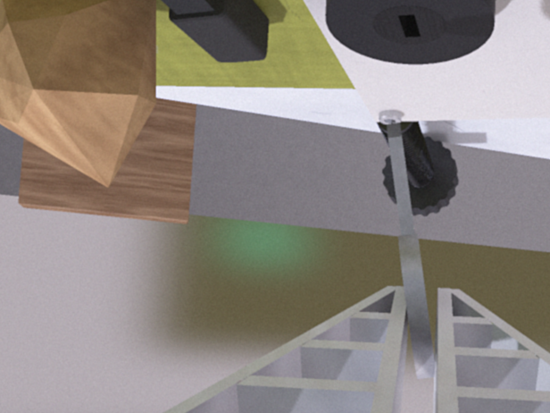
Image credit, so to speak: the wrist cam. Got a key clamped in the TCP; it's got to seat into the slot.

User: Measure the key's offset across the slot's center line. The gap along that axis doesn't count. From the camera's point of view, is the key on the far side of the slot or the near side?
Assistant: The far side
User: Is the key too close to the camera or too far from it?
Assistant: Too far
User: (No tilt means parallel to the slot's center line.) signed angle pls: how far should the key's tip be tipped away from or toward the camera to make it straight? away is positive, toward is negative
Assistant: +7°
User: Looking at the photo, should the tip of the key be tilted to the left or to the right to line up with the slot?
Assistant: To the right.
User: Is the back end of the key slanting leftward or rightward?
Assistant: It slants rightward.
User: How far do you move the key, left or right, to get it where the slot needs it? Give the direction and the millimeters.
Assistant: 2.1 mm right
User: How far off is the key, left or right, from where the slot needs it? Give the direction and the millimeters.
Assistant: 2.1 mm left
